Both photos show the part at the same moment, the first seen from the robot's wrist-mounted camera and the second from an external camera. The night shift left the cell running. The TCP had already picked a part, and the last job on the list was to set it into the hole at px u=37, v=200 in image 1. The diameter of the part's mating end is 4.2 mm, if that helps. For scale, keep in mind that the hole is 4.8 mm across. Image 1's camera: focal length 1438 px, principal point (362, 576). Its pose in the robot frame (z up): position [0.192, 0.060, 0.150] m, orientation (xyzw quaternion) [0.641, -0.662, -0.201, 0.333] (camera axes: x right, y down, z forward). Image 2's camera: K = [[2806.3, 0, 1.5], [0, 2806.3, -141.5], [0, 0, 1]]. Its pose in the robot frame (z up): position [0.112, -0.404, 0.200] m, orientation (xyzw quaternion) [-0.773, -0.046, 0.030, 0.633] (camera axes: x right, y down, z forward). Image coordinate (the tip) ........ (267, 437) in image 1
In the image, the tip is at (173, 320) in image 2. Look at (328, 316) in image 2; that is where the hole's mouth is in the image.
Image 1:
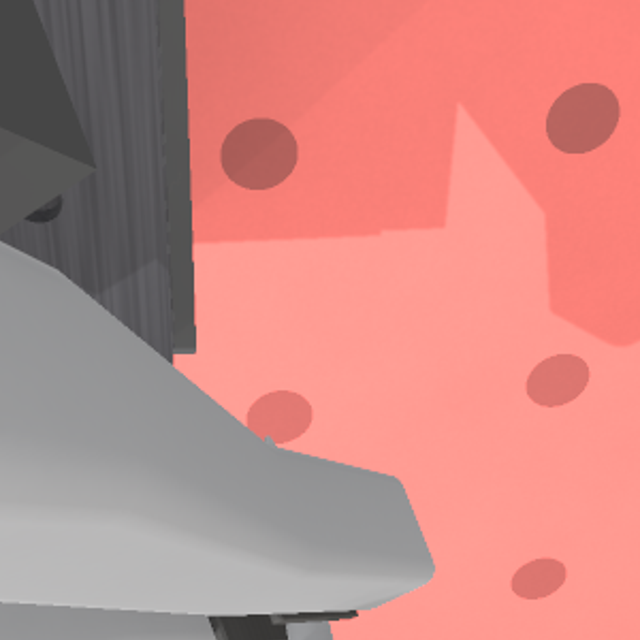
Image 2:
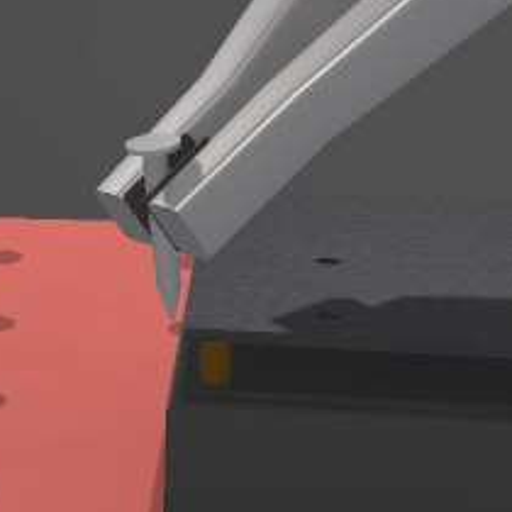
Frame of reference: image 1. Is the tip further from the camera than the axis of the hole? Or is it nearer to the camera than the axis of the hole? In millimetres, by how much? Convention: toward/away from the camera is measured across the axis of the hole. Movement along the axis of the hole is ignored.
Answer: 25.1 mm further

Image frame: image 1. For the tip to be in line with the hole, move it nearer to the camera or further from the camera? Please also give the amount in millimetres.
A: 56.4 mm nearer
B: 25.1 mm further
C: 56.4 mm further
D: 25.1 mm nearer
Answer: D

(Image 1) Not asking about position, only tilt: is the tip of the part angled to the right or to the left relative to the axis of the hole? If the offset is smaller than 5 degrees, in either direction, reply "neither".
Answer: left

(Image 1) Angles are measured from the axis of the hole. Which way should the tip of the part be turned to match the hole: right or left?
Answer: Right

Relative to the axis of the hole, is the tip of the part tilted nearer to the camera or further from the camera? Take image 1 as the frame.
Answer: nearer

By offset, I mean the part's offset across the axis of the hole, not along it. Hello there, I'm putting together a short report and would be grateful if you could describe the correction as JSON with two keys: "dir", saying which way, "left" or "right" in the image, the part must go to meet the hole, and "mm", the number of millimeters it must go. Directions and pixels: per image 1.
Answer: {"dir": "left", "mm": 22.8}

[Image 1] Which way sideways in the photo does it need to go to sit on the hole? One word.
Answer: left

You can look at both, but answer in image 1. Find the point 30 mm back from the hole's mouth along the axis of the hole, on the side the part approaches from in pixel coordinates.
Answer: (14, 394)

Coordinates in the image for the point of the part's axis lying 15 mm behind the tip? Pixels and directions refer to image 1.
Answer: (290, 545)

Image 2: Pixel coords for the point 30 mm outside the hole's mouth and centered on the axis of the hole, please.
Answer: (334, 147)

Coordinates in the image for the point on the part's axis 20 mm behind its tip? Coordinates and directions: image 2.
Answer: (160, 207)

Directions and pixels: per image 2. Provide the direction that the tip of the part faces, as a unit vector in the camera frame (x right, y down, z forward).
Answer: [0.12, 0.97, 0.20]

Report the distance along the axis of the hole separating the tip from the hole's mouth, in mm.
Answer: 3.9

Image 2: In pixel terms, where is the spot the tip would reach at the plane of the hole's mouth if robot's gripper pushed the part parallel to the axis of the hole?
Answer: (172, 343)

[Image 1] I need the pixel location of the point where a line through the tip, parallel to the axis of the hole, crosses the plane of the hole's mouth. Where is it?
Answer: (265, 415)

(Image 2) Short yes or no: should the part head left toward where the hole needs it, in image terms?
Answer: No

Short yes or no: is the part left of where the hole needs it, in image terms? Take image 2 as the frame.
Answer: Yes
